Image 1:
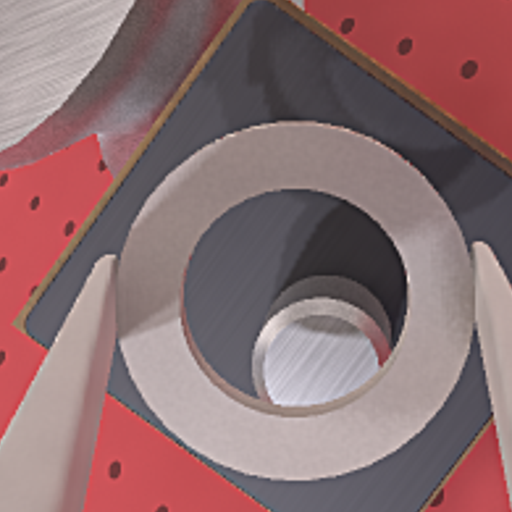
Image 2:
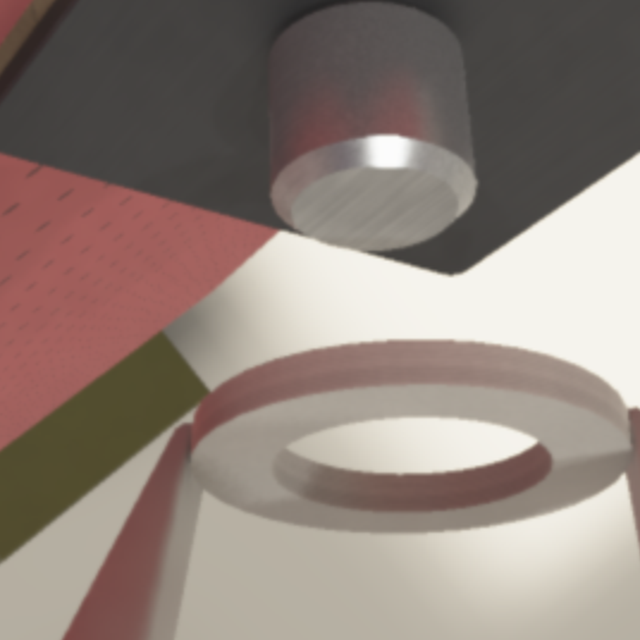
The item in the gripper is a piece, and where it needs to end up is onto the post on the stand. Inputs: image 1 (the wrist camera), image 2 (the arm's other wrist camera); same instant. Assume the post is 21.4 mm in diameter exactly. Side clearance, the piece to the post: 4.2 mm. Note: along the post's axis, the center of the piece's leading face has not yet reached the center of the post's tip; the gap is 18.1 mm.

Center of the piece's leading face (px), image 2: (411, 427)

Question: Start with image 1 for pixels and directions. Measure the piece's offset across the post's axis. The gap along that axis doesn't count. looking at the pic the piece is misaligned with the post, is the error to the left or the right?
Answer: to the left
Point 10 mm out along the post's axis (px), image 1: (317, 392)
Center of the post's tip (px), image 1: (321, 371)
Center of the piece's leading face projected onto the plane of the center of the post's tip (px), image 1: (305, 268)
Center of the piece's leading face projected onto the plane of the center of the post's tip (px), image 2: (400, 278)
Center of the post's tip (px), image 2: (375, 210)
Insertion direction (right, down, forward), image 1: [0.05, -0.07, 1.00]
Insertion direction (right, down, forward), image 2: [-0.08, -0.88, 0.47]
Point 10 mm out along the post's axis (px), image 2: (381, 296)

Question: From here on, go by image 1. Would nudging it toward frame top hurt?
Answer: Yes

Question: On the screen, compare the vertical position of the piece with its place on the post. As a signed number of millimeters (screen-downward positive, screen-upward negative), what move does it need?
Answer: +16 mm
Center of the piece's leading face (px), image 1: (296, 295)
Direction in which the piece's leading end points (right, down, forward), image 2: [-0.03, -0.88, 0.47]

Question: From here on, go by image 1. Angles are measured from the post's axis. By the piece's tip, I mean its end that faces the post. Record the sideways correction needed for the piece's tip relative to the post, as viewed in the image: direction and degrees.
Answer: Right, 3°
